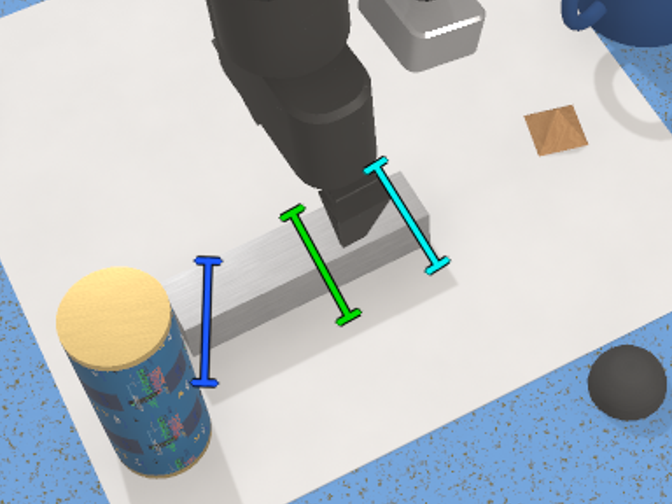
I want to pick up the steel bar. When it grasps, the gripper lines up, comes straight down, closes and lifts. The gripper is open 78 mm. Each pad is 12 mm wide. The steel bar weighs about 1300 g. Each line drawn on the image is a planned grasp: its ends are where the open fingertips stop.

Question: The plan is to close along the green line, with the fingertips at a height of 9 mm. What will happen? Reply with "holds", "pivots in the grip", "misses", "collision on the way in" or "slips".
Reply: holds
